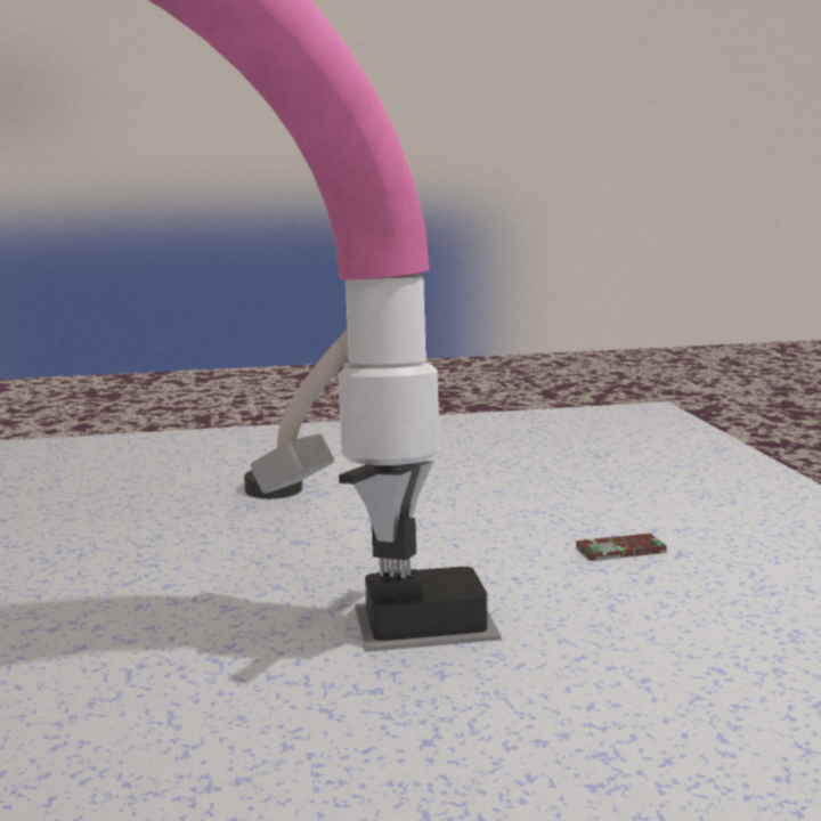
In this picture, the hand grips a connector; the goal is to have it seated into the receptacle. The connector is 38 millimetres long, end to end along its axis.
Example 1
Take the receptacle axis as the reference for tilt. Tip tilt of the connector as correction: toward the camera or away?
As correction, the tip should be tilted 7.3° away from the camera.
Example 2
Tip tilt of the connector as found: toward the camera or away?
As found, the tip is tilted 7.3° toward the camera.
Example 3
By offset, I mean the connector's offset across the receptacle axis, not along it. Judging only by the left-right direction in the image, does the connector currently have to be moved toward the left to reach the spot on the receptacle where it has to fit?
No
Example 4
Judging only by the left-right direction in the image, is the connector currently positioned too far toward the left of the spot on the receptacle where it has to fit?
Yes
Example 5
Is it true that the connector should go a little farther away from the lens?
Yes
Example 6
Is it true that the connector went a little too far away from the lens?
No
